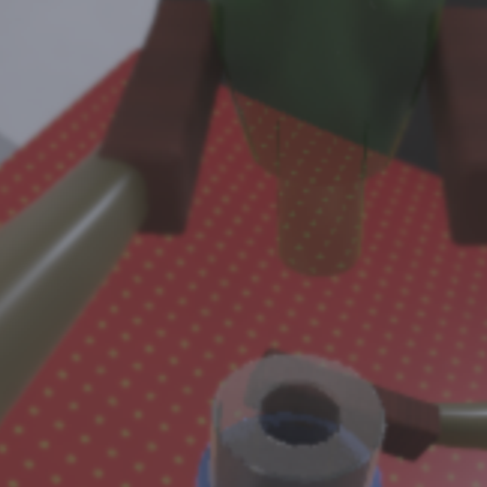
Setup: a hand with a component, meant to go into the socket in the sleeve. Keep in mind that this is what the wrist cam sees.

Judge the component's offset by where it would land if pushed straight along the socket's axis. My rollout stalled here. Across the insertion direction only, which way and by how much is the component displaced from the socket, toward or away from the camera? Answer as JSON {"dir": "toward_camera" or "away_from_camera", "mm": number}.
{"dir": "away_from_camera", "mm": 2.8}

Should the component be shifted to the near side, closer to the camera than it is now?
Yes

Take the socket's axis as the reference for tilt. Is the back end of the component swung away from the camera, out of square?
Yes

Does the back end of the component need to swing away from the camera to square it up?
No

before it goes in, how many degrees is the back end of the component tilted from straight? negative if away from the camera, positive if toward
-4°

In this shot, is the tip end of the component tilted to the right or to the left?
It's tilted to the right.

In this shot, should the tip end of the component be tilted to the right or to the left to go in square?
It should be tilted to the left.

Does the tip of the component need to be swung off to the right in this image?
No.
